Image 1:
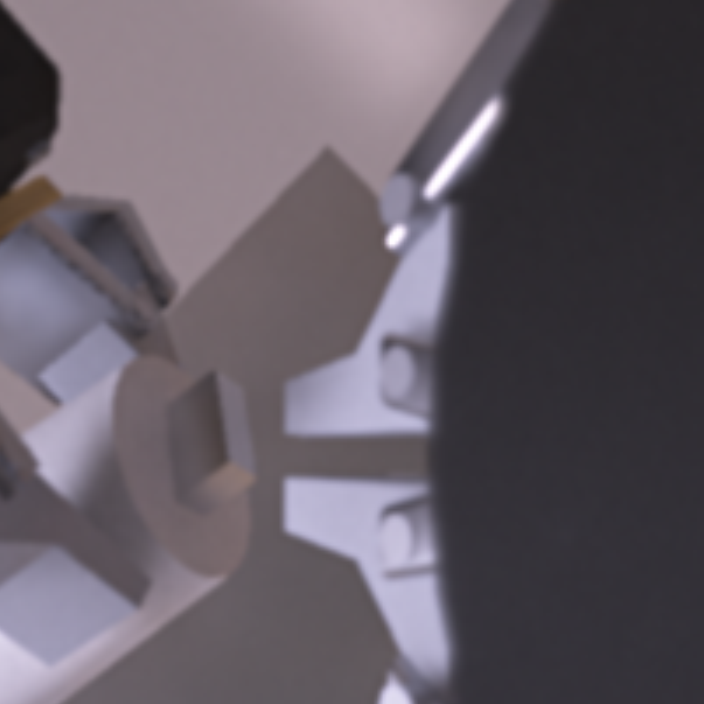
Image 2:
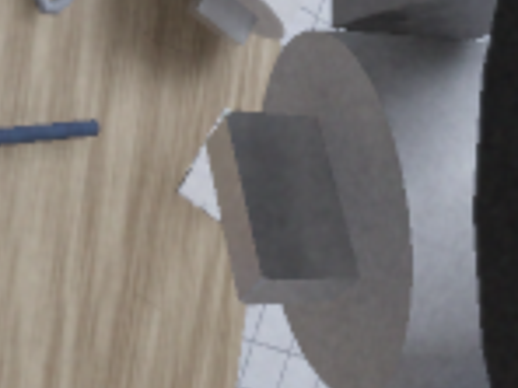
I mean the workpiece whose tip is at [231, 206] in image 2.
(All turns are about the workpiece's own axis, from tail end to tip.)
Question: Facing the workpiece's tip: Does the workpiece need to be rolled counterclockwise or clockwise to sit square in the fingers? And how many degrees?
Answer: clockwise, 28°
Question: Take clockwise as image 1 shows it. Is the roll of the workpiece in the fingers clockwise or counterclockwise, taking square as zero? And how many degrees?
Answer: counterclockwise, 28°
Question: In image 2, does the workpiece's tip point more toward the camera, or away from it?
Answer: toward
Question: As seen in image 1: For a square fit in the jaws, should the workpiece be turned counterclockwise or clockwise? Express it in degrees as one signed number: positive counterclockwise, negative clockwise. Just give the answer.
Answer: -28
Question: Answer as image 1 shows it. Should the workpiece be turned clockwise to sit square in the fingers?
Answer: yes
